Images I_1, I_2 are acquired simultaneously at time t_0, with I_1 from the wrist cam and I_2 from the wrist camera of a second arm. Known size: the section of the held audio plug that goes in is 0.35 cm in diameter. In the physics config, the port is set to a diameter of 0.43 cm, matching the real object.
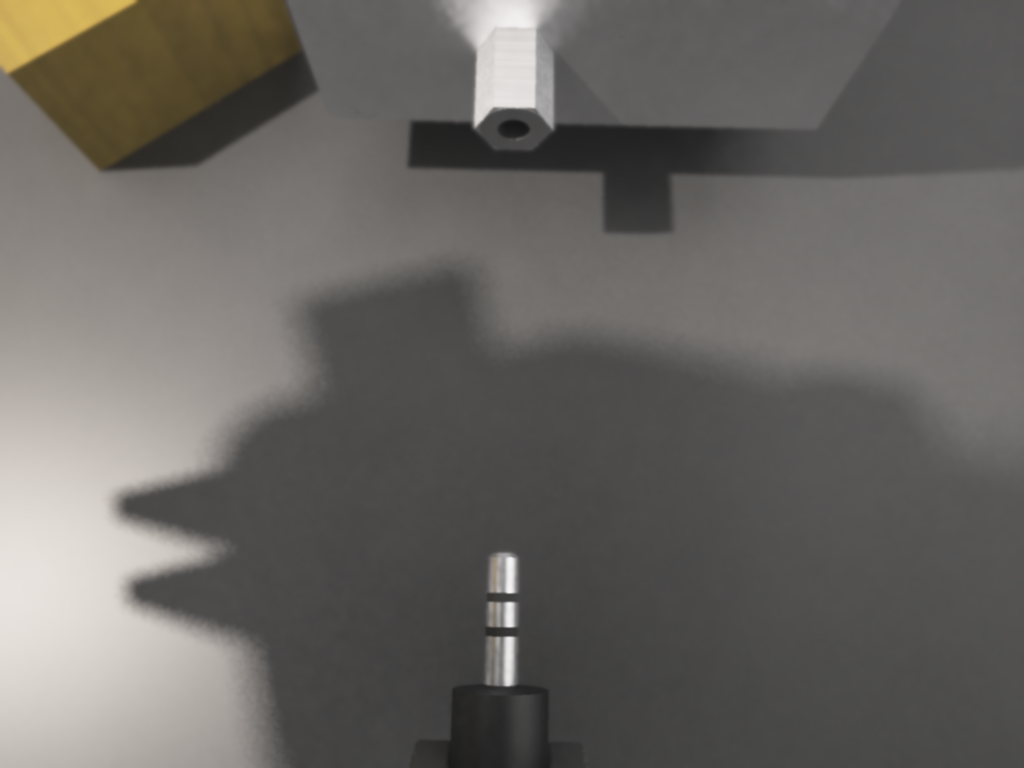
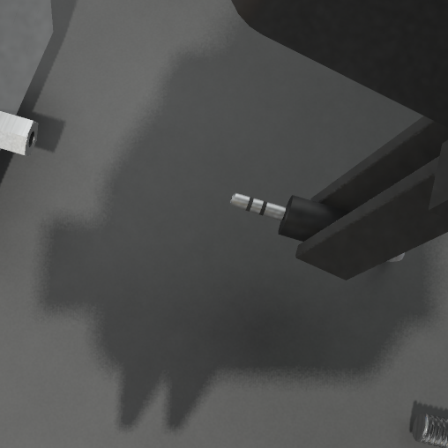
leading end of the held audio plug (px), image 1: (503, 553)
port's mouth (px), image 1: (513, 129)
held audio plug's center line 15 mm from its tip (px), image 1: (500, 699)
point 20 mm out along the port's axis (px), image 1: (510, 267)
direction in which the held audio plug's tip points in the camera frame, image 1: [0.02, -0.96, 0.28]
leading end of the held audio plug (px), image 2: (231, 198)
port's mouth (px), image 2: (31, 139)
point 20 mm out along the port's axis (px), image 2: (103, 160)
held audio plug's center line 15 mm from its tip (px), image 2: (289, 215)
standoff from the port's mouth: 54.6 mm
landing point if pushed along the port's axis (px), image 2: (31, 139)
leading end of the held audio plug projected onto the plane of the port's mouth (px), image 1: (512, 130)
